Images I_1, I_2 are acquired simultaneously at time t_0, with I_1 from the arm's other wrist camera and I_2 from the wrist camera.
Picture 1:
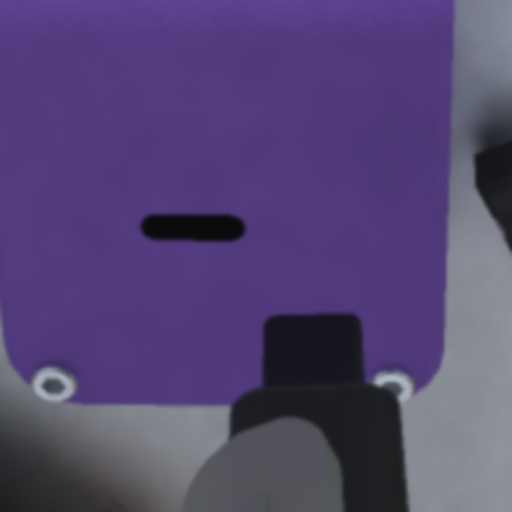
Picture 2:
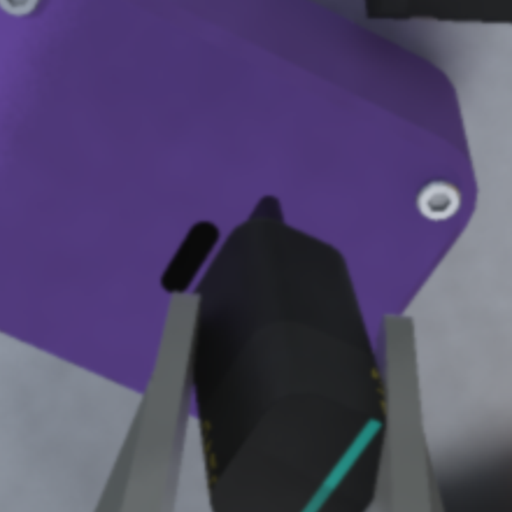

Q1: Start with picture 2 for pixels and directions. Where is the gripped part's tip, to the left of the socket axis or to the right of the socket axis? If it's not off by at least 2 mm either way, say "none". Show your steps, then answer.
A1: Leading end at x=251, y=230, socket at x=189, y=257
Gap along the axis ≈ 11.7 mm
Pushed straight in, it lands at x=251, y=175
Its miss has a component of 59.3 px to the right
Scale that way ≈ 8.99 px/mm
Offset = 59.3 / 8.99 = 6.6 mm
Answer: Right
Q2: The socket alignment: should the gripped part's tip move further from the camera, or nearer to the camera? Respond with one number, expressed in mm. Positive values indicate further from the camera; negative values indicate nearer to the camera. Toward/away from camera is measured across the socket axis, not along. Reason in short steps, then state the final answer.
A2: Picture 2: leading end at x=251, y=230, socket at x=189, y=257
Picture 1: leading end at x=312, y=321, socket at x=193, y=227
Let g be the gap along the axis, d the offset away from picture 2's camera, and s the offset to the right in picture 2
s ≈ 6.6 mm
In picture 2 it looks -3.2 mm out along the axis: 0.52 g + 0.85 d - 0.03 s = -3.2
In picture 1 it looks 12.5 mm across the axis (right is positive): -0.79 d + 0.61 s = 12.5
Solving: g = 11.8 mm, d = -10.7 mm
Answer: 10.7
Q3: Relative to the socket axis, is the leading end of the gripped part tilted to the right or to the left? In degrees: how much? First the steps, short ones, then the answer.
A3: Leading end at x=251, y=230
30 mm back along its center line: x=287, y=393
If it were straight, that would be at x=251, y=402
The difference has a component of 35.5 px to the right
At about 11.32 px/mm, that's 35.5 / 11.32 = 3.1 mm
Its rear end leans asin(3.1 / 30) = 6° that way, so its leading end points to the left
Answer: Left, 6 degrees
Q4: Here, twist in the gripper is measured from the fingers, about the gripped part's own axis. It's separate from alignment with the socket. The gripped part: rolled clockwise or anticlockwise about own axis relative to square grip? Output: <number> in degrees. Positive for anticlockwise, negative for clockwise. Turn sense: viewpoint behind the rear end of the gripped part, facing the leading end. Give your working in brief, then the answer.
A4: Across its leading end, its midline runs from x=242, y=226 to x=260, y=234
Square in the fingers, that would run from x=241, y=229 to x=261, y=230
So it's rolled about 25° clockwise
Answer: -25
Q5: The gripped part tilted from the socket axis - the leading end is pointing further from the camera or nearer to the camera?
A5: Further
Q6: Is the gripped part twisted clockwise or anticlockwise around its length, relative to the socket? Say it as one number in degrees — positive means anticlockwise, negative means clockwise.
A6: -1
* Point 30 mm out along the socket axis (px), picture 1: x=148, y=469
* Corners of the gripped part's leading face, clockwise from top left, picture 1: x=265, y=315, x=358, y=312, x=358, y=327, x=266, y=330
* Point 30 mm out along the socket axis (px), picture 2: x=180, y=416
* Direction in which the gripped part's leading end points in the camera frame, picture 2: [-0.03, -0.59, 0.81]
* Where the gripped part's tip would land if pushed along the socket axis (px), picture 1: x=319, y=237
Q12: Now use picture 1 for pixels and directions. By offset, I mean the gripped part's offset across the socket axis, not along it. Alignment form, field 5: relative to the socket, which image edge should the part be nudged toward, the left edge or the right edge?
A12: Left edge
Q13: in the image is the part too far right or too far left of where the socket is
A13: too far right
